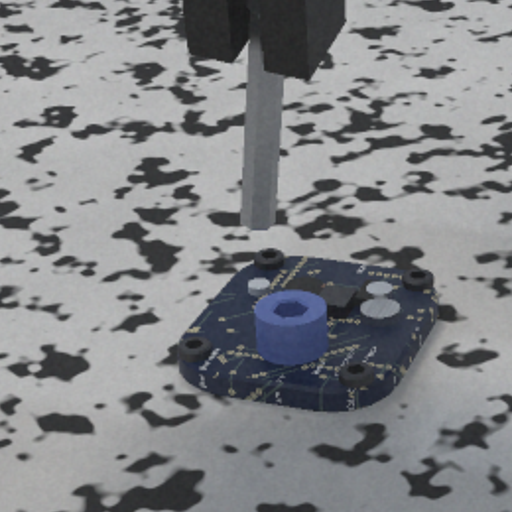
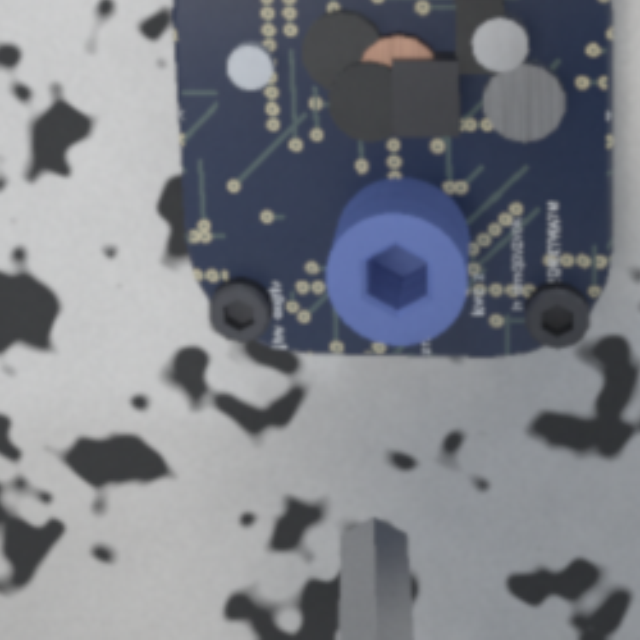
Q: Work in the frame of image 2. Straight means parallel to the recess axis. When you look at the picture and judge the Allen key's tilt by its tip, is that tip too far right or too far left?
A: The tip is too far left.
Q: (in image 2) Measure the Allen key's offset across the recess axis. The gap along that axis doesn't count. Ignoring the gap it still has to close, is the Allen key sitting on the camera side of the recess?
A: No
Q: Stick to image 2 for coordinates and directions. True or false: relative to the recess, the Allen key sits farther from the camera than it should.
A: True
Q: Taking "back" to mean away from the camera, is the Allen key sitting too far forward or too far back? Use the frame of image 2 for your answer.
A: too far back
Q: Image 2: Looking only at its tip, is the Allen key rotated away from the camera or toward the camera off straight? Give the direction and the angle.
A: Away from the camera, 3°
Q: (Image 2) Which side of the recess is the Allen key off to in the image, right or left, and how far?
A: Right, 1.6 mm
